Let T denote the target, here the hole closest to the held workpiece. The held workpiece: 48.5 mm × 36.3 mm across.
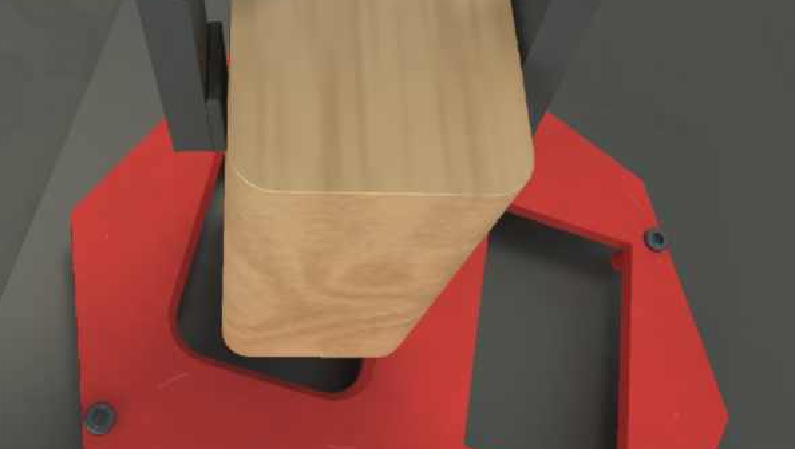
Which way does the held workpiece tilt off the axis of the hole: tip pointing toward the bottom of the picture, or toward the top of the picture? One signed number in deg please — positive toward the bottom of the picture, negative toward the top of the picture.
-2

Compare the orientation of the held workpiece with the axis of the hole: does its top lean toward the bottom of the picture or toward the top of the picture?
down

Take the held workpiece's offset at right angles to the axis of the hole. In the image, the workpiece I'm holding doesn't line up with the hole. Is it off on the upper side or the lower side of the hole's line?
lower

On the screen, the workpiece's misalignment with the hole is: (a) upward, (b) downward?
(b) downward

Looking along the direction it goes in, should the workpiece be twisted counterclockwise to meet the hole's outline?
No.

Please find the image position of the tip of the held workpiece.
(310, 241)

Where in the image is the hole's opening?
(293, 253)

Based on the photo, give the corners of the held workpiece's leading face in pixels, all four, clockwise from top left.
(225, 135), (388, 139), (404, 357), (221, 356)

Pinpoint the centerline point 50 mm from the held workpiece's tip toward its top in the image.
(340, 134)

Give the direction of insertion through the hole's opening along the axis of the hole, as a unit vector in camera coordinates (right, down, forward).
[-0.24, 0.46, 0.86]

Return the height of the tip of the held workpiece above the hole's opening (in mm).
12 mm

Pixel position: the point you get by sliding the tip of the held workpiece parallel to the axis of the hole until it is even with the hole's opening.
(296, 259)

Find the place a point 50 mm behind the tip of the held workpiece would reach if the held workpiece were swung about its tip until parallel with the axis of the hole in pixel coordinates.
(394, 130)
